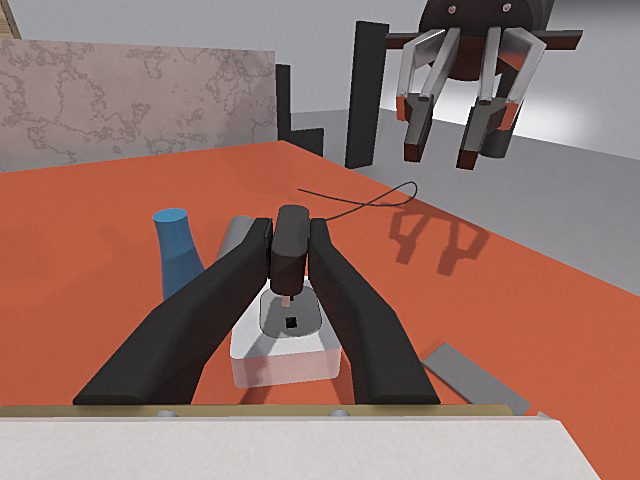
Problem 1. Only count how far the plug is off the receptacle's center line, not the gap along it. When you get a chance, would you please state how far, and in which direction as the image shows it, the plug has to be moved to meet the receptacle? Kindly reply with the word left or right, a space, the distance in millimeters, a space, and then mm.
right 1.2 mm

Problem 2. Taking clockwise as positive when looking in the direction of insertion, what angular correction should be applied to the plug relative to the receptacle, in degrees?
-8°

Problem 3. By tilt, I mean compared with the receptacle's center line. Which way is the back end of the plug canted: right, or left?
It's canted right.

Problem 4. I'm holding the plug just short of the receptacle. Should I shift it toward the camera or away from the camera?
I should shift it away from the camera.

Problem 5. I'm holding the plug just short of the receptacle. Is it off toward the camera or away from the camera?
It's off toward the camera.

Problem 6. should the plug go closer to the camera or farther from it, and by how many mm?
farther from the camera, 3.1 mm

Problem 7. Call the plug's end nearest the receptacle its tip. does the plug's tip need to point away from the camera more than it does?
no

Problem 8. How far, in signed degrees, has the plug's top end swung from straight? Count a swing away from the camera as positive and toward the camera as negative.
-5°
